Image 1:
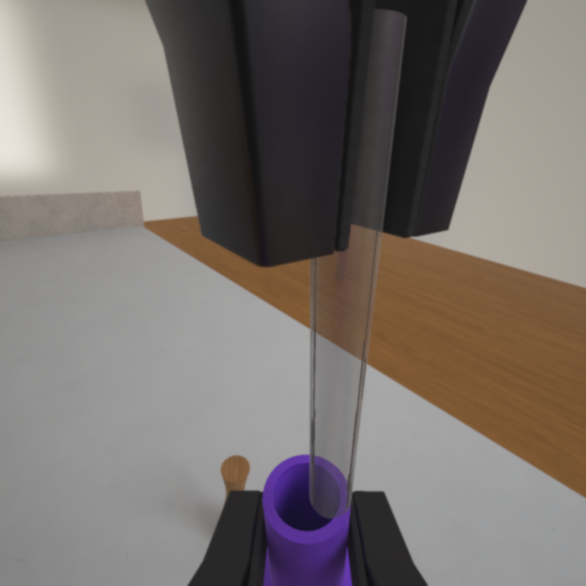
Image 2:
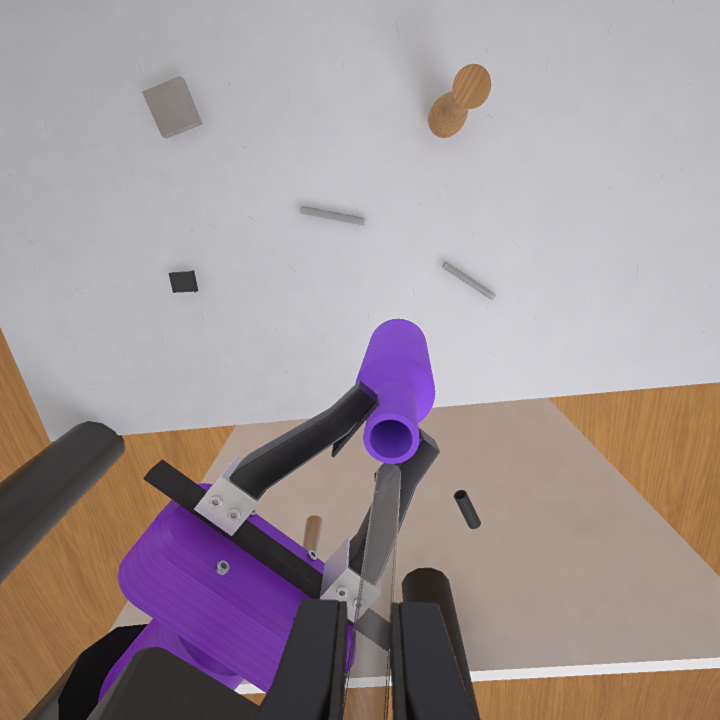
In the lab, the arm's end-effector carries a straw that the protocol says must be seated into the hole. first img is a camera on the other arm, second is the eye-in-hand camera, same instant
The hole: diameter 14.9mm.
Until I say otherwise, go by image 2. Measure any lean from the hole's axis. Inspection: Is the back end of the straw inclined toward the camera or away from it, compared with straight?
The back end is inclined 2° away from the camera.

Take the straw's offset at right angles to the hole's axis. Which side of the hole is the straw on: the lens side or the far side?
the far side

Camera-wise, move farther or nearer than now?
Nearer
